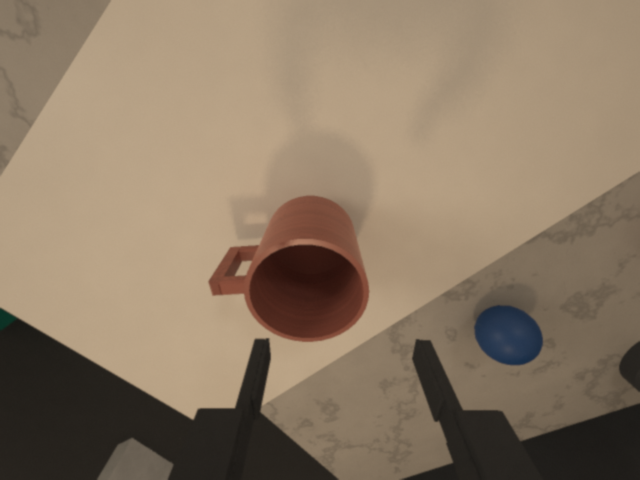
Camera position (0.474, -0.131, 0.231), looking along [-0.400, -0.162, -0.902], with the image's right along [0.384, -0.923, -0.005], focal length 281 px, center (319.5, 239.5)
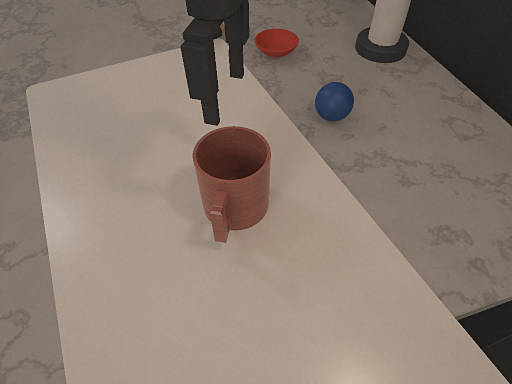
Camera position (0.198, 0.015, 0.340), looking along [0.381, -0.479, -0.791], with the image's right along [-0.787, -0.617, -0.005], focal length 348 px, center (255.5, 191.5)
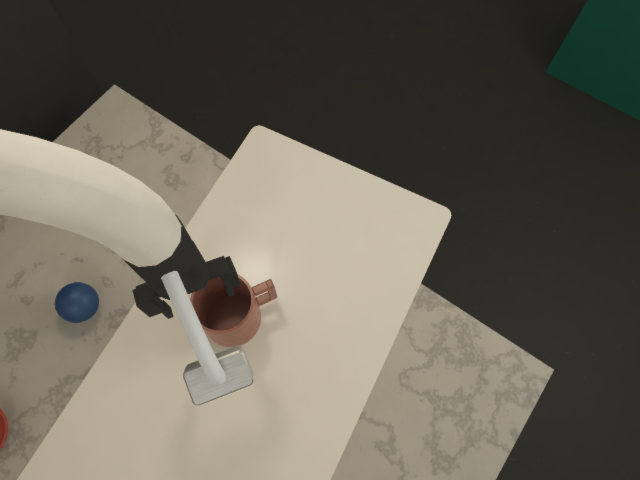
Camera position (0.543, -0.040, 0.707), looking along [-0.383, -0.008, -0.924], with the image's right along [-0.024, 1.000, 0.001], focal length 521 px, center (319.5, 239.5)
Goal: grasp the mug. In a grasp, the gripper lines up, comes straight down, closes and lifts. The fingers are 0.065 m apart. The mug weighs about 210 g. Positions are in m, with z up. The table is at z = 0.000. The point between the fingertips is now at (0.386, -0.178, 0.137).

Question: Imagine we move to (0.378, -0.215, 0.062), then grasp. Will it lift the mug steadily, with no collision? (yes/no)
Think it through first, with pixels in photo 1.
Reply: Open fingertips: (332, 289) and (421, 290)
Their height above the table: 0.062 m
Way in: clear.
The fingers overlap it by 0.024 m from their tips.
Width at the pads: 0.005 m
Once gripped, the pads press on it about 5° from head-on.
Weight: about 210 g
Center of mass: (301, 257), 0.043 m horizontally from the middle of where it's gripped
The pads can hold that.
Answer: yes

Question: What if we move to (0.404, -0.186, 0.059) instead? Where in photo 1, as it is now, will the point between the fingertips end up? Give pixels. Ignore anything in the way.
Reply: (356, 245)

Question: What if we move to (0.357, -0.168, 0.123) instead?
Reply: (299, 359)

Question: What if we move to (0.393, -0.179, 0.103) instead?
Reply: (344, 293)

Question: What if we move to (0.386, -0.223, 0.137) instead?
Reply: (426, 374)

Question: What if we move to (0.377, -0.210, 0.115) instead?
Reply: (384, 344)

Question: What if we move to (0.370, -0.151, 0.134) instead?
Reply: (274, 349)

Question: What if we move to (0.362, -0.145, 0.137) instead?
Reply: (256, 362)
